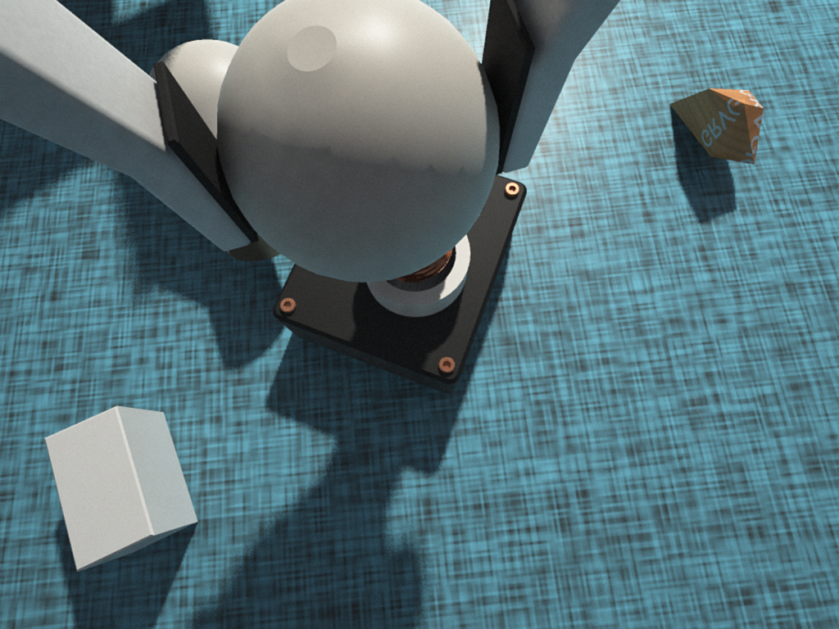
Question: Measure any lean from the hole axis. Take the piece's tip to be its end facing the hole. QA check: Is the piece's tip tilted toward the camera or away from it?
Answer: The tip is tilted 3° away from the camera.
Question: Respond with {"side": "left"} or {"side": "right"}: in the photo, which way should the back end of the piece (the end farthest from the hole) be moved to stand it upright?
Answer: {"side": "right"}
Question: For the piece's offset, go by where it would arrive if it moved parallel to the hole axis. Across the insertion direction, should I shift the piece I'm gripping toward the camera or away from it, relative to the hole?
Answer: I should shift it toward the camera.
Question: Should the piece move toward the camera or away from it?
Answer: toward
